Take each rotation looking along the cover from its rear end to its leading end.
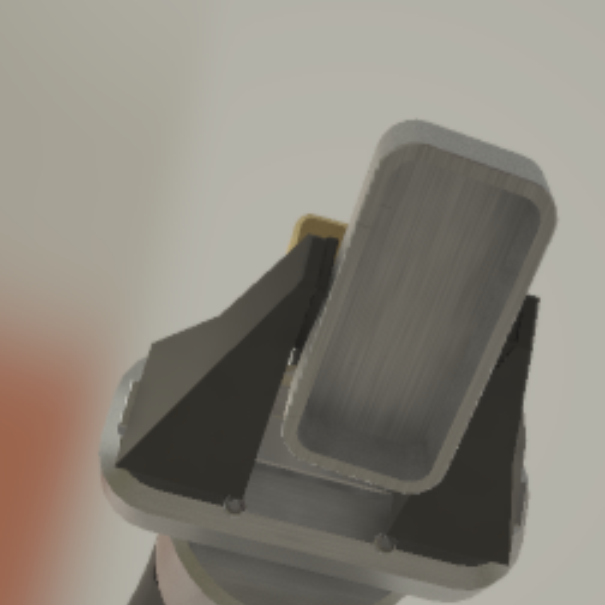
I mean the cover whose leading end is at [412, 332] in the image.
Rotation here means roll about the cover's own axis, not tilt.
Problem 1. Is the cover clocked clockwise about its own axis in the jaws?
no
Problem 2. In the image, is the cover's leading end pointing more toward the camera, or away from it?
toward
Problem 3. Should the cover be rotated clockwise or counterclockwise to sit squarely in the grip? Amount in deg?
3 deg clockwise
